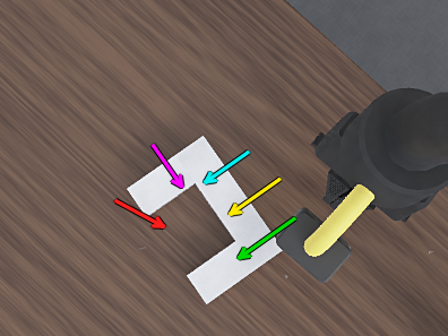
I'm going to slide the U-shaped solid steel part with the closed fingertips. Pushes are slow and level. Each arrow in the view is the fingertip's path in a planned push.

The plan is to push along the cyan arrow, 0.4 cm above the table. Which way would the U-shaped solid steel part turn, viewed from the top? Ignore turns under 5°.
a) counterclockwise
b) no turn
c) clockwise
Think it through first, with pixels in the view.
The push goes from (248, 152) to (205, 181).
In the view, it goes mostly left.
The center of mass is at (211, 214).
The push's line passes above the center of mass.
Pushing left, above the center of mass, turns it counterclockwise.
Answer: a
